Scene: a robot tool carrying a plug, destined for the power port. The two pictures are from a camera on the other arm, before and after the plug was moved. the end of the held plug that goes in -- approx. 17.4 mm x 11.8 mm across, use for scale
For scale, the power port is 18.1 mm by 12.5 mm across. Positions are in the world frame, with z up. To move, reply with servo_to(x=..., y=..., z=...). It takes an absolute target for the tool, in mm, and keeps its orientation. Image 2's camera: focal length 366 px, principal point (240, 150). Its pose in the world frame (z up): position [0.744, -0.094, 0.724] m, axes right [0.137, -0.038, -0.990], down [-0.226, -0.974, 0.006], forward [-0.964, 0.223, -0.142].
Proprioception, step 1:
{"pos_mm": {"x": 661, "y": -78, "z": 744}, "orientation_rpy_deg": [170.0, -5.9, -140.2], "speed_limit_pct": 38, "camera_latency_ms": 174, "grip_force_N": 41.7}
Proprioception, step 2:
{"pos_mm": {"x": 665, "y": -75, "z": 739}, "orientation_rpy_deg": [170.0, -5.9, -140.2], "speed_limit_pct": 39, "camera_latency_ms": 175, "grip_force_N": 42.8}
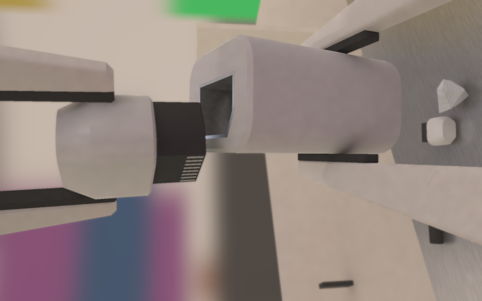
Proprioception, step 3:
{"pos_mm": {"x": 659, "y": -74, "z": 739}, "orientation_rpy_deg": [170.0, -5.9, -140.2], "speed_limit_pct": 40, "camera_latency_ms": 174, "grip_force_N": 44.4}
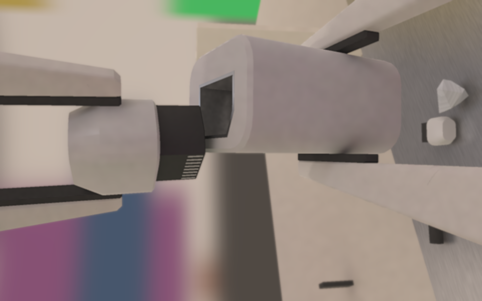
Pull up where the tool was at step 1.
{"x": 661, "y": -78, "z": 744}
